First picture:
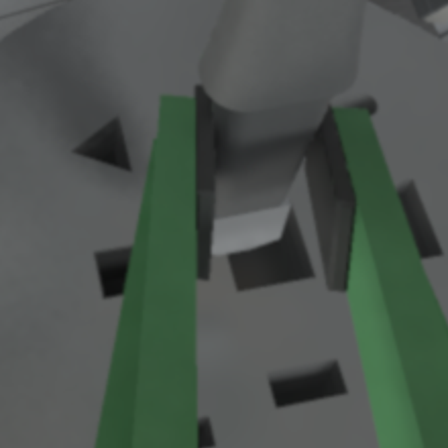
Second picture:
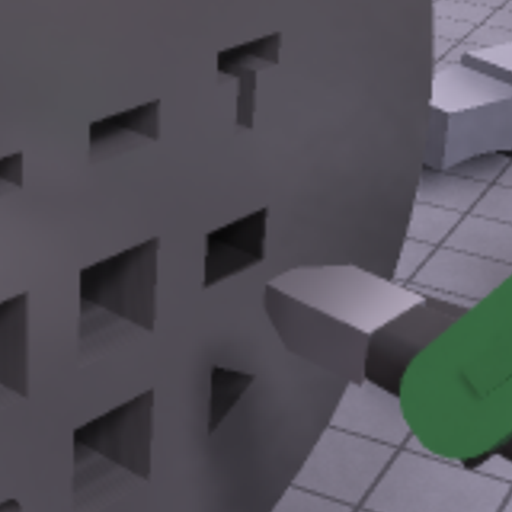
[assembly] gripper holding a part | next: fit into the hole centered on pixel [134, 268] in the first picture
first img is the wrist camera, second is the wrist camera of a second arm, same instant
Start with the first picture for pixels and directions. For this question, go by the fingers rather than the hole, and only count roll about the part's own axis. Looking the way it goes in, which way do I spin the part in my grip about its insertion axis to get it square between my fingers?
Clockwise
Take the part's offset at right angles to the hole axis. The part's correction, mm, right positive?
-12.6 mm
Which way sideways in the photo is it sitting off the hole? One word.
right
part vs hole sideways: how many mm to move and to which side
12.6 mm, left
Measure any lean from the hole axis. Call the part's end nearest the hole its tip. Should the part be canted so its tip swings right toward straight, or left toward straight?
Left
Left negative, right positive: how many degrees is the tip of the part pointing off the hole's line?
2°
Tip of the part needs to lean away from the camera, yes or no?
Yes
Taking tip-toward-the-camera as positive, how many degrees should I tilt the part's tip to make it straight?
-2 degrees
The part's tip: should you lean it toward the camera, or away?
away
